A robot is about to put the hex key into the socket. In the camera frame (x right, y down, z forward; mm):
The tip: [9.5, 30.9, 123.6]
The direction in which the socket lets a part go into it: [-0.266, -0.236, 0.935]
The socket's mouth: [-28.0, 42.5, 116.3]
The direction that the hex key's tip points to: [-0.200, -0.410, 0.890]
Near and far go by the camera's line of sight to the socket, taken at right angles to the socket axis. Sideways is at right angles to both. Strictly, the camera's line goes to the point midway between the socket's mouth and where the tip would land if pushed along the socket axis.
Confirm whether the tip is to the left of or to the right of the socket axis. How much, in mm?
39.8 mm right
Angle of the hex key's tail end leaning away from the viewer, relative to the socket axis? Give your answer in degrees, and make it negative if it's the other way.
9
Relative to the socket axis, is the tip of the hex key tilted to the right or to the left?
Right
